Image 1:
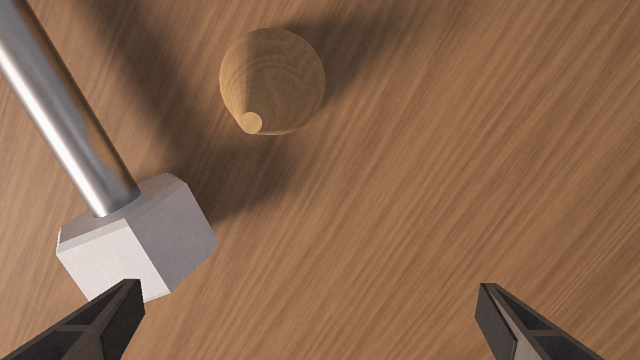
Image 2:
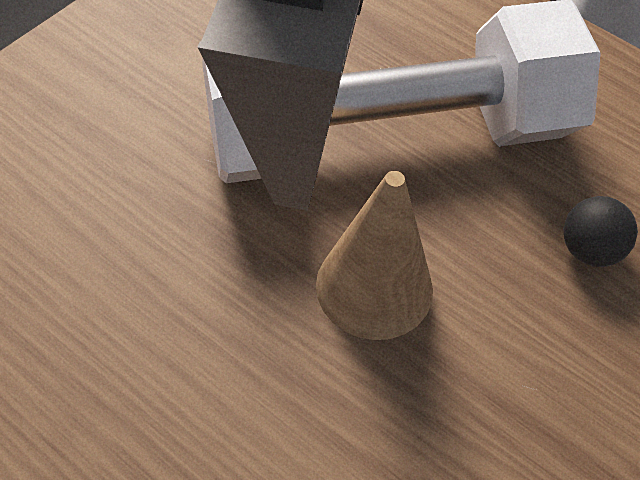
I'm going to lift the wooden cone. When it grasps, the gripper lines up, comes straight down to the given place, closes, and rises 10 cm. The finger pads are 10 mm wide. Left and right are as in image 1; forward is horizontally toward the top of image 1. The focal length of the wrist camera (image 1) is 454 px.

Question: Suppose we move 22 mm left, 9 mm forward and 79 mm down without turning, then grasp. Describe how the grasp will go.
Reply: The fingers miss it, and close on air.
